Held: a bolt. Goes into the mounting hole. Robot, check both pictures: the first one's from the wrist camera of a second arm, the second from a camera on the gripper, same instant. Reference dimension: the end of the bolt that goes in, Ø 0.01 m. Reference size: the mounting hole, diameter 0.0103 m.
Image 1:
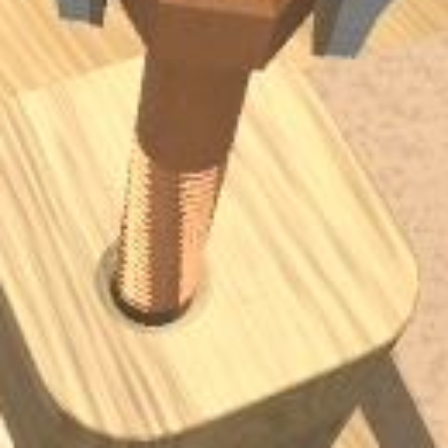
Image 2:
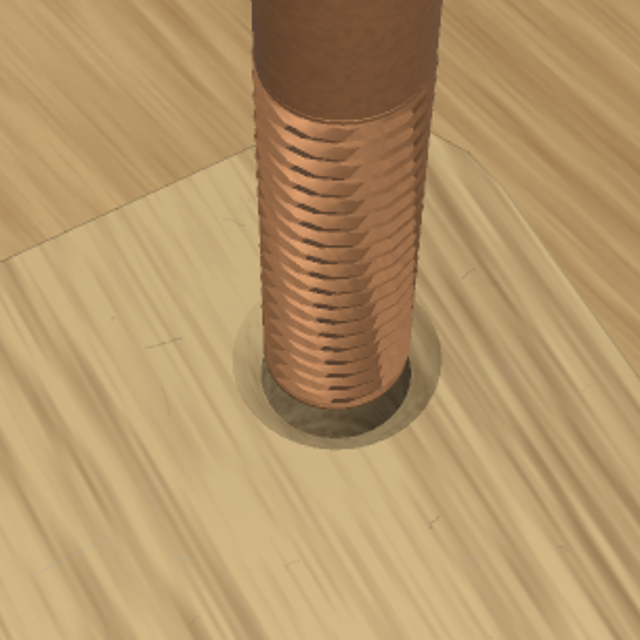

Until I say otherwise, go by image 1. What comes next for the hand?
It's lined up and straight, so slide it straight in.
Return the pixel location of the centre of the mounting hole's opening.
(153, 280)
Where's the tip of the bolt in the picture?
(155, 276)
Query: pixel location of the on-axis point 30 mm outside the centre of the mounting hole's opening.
(179, 138)
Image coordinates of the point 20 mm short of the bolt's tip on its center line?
(173, 187)
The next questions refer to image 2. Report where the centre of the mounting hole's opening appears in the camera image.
(336, 358)
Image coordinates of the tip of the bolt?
(336, 349)
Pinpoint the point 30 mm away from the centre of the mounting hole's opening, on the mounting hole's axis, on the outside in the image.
(351, 64)
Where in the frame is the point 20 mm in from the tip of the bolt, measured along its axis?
(341, 167)
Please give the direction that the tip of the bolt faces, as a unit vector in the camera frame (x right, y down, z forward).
[0.10, 0.39, 0.91]
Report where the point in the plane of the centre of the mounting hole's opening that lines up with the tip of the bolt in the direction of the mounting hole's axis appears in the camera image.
(335, 358)
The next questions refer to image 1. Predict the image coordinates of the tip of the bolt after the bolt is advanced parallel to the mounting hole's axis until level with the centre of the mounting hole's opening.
(154, 280)
